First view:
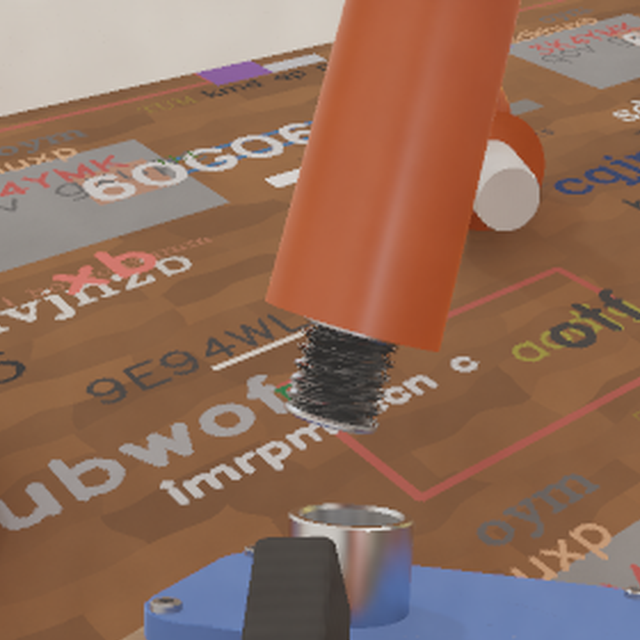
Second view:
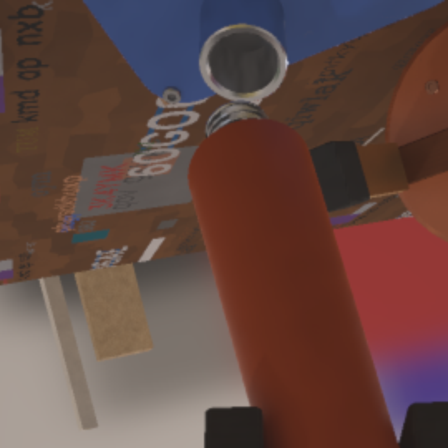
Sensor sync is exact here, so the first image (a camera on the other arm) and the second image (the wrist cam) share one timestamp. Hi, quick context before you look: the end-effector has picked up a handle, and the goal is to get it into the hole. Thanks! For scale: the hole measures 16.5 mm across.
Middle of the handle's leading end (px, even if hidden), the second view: (237, 128)
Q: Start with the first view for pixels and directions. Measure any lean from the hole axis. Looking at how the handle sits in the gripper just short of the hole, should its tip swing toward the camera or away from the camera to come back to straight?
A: Its tip should swing 2.6° toward the camera.
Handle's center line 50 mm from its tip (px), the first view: (409, 105)
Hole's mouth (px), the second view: (243, 66)
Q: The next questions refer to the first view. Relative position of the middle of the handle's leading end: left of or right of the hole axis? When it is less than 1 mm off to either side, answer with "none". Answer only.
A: Left
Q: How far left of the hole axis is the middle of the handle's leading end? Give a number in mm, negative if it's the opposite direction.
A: 4
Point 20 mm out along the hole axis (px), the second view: (245, 126)
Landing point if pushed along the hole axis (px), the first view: (326, 515)
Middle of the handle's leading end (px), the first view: (330, 421)
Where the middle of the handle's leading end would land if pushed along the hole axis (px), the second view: (236, 82)
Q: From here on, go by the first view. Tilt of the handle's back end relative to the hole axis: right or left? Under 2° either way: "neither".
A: Right
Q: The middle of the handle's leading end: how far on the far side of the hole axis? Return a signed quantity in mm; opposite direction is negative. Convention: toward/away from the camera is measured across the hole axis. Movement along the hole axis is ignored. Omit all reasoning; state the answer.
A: -2
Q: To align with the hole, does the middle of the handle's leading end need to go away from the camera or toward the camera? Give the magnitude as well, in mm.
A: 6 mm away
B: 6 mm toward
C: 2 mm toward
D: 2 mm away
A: D
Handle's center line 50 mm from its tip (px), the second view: (283, 286)
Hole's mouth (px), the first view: (352, 514)
